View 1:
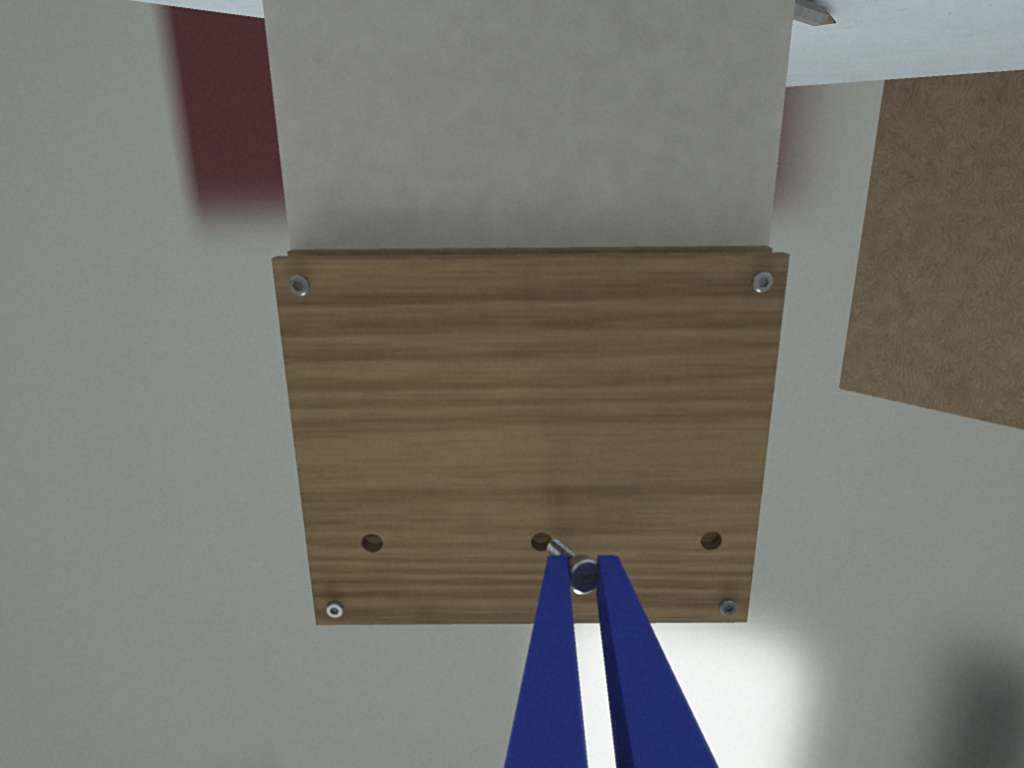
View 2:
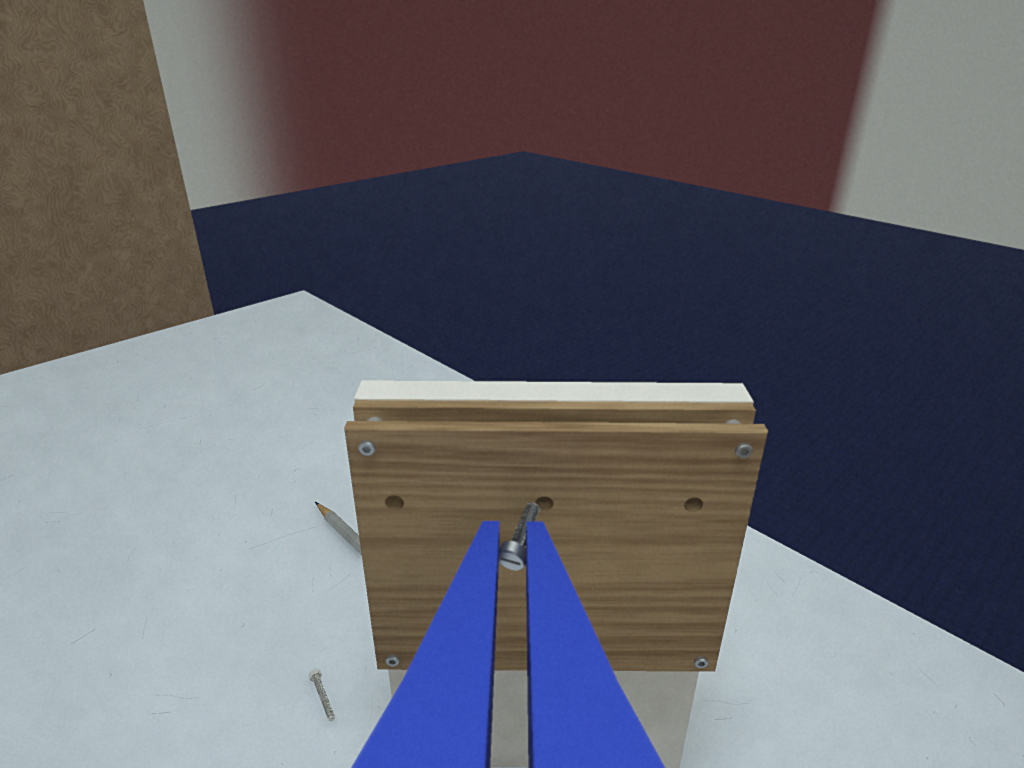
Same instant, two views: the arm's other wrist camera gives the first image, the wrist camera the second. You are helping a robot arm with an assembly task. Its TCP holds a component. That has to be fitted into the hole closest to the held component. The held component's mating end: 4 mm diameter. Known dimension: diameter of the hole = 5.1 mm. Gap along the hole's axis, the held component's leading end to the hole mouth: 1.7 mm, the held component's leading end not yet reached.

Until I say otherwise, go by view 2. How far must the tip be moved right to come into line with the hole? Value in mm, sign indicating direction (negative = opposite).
+3
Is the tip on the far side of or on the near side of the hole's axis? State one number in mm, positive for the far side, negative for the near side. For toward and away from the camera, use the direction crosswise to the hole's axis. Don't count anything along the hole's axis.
0
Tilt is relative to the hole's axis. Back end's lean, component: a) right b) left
b
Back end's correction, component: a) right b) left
a
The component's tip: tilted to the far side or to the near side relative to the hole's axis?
Near side
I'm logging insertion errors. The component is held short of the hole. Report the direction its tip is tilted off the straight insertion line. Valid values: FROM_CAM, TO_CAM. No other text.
TO_CAM
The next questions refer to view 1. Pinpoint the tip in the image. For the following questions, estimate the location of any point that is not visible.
(554, 546)
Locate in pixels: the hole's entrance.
(541, 542)
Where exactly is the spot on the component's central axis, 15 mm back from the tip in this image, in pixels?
(580, 571)
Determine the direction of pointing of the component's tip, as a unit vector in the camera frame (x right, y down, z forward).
[-0.33, -0.12, 0.94]
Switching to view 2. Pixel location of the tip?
(533, 507)
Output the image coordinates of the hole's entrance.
(544, 503)
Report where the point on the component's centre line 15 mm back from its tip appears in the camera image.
(514, 551)
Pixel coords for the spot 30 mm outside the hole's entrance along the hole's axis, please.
(548, 587)
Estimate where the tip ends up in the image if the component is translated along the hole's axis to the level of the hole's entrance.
(533, 503)
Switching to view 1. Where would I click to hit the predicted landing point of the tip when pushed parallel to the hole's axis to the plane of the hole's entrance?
(553, 542)
